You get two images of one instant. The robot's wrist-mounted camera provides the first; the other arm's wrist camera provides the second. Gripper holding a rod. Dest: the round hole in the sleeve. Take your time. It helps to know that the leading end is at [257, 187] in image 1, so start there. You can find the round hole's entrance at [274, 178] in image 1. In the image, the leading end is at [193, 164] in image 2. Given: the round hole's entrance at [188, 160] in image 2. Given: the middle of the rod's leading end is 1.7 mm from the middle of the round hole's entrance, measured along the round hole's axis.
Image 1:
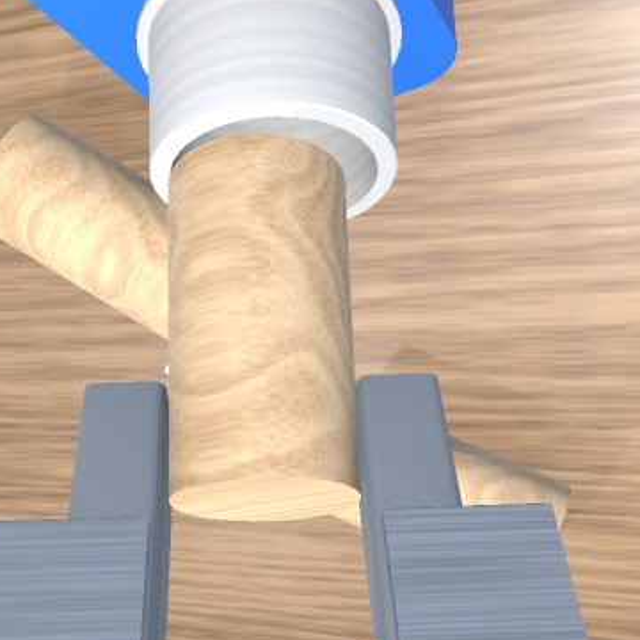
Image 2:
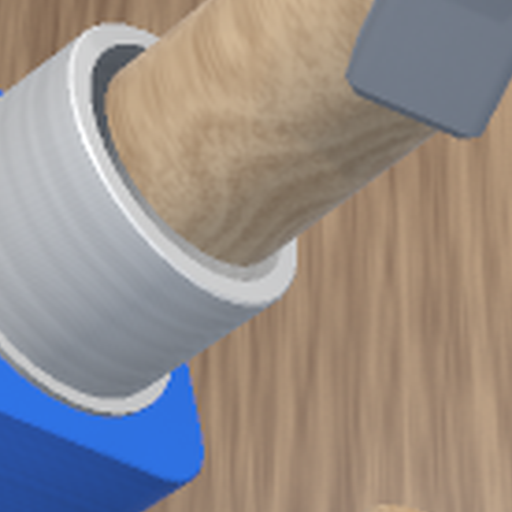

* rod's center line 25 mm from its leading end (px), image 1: [260, 327]
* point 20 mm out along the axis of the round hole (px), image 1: [278, 290]
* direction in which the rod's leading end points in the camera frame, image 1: [-0.03, -0.97, 0.22]
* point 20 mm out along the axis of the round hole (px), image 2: [307, 75]
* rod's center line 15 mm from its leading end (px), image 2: [279, 97]
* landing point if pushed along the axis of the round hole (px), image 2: [183, 171]
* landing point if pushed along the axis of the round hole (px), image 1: [256, 178]
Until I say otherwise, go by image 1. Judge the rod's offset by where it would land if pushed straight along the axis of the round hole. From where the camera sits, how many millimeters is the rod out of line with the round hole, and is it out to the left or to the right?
3 mm, to the left
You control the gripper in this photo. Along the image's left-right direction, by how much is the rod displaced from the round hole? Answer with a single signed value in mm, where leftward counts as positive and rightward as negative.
+3 mm
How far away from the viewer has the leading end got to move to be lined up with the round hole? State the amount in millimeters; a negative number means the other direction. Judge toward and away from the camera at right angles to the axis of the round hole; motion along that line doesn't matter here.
0
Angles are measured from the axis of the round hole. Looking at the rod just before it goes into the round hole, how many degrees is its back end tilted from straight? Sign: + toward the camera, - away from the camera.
+2°
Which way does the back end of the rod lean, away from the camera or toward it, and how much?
Toward the camera, 2 degrees.
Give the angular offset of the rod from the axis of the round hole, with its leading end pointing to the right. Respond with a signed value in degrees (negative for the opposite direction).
0
